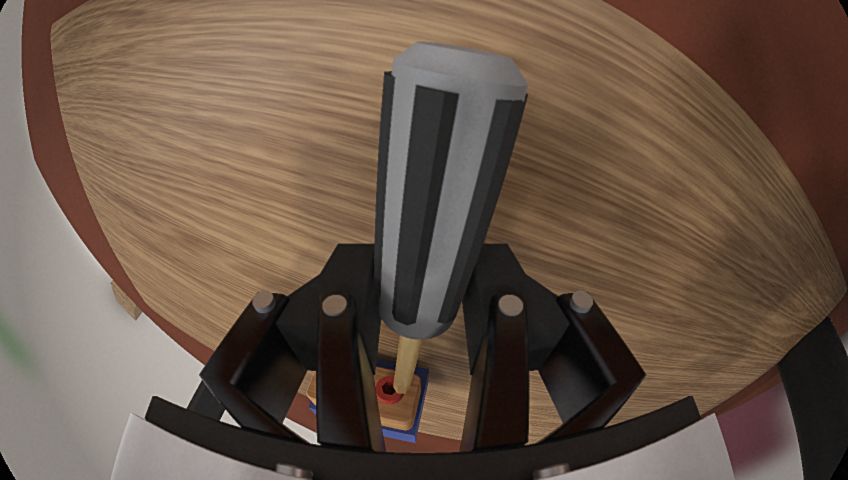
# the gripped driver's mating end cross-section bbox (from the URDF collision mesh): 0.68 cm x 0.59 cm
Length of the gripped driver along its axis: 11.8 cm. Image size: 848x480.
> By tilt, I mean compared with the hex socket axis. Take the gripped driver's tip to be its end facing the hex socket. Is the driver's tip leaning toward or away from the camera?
It's leaning away from the camera.
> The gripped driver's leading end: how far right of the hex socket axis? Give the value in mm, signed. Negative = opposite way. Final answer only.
+5.0
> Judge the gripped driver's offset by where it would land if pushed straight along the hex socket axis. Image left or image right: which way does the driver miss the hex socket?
Image right
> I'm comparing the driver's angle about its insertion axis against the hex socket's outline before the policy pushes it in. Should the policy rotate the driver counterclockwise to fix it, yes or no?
No.
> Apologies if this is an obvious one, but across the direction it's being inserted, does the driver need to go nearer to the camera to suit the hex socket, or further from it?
further
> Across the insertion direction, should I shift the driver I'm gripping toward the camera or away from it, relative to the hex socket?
I should shift it away from the camera.
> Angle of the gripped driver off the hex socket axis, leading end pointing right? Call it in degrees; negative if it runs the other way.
-7
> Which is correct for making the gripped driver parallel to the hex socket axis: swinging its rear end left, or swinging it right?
Left
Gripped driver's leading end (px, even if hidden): (401,387)
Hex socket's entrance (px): (389,388)
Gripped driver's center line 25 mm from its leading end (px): (406,363)
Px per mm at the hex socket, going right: 2.3
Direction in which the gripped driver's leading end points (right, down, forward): [-0.13, 0.77, 0.63]
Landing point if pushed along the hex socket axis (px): (402,391)
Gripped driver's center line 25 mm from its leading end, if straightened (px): (397,361)
